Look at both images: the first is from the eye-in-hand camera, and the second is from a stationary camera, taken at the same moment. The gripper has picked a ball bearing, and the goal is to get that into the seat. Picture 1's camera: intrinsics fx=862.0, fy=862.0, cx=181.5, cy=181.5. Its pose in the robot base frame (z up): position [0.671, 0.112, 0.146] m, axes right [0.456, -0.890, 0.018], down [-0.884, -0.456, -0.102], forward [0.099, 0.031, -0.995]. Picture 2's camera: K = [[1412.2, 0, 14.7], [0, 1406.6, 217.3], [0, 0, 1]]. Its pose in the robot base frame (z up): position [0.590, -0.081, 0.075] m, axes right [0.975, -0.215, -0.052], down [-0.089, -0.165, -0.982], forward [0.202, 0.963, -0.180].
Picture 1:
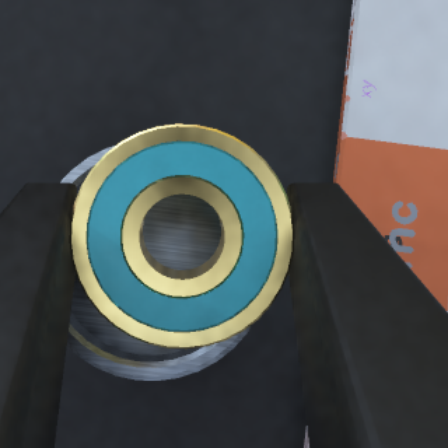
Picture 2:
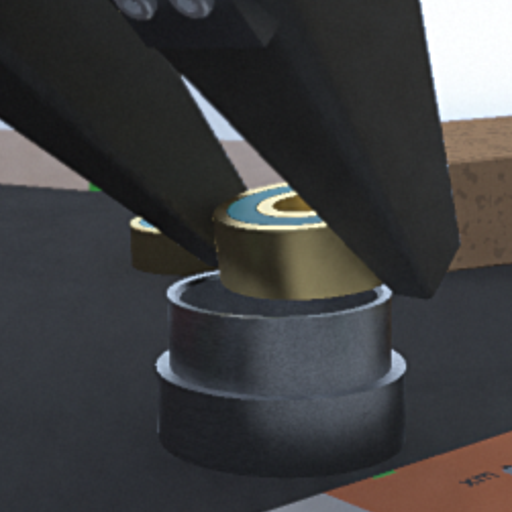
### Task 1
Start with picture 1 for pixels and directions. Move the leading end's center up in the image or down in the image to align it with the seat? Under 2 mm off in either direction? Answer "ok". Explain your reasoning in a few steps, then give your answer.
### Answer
Leading end at [182, 230], seat at [150, 257]
Gap along the axis ≈ 3.5 mm
Pushed straight in, it lands at [181, 232]
Its miss has a component of 25.3 px up in the image
Scale that way ≈ 7.02 px/mm
Offset = 25.3 / 7.02 = 3.6 mm
Final answer: down
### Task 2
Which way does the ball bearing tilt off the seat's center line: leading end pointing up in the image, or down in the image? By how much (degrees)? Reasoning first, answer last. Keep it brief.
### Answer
Leading end at [182, 230]
10 mm back along its center line: [182, 236]
If it were straight, that would be at [183, 227]
The difference has a component of 9.3 px down in the image
At about 7.85 px/mm, that's 9.3 / 7.85 = 1.2 mm
Its tail end leans asin(1.2 / 10) = 7° that way, so its leading end points up in the image
Final answer: 7° up
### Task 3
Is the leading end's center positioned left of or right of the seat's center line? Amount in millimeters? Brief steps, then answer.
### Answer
Leading end at [182, 230], seat at [150, 257]
Gap along the axis ≈ 3.5 mm
Pushed straight in, it lands at [181, 232]
Its miss has a component of 31.1 px right
Scale that way ≈ 7.01 px/mm
Offset = 31.1 / 7.01 = 4.4 mm
Final answer: 4.4 mm right
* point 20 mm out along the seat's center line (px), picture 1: [147, 254]
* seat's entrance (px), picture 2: [277, 290]
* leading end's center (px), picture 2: [315, 268]
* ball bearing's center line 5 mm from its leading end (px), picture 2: [312, 236]
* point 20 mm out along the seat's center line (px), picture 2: [275, 160]
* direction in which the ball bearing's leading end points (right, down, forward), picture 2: [0.15, 0.96, 0.24]
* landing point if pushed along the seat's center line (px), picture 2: [316, 290]
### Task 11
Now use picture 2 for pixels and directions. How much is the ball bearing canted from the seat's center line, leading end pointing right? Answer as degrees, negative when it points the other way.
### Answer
5
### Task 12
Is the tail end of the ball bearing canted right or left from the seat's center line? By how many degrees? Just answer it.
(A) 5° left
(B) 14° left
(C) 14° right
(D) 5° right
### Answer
A
